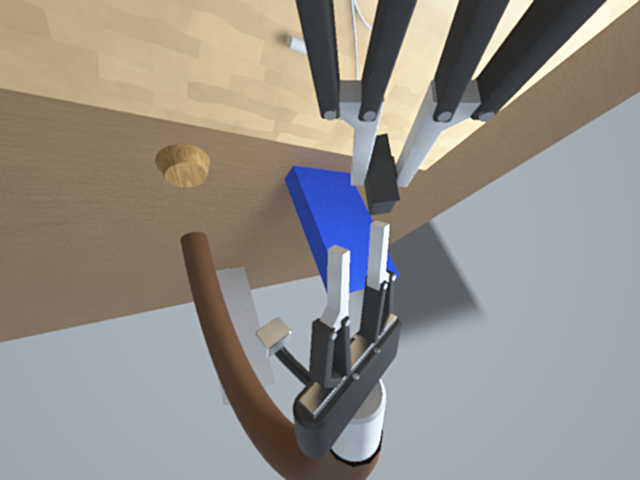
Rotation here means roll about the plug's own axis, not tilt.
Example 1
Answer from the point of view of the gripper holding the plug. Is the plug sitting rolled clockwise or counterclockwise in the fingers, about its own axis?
Counterclockwise
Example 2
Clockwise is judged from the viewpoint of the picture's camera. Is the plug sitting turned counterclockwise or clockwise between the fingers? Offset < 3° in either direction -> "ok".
Counterclockwise
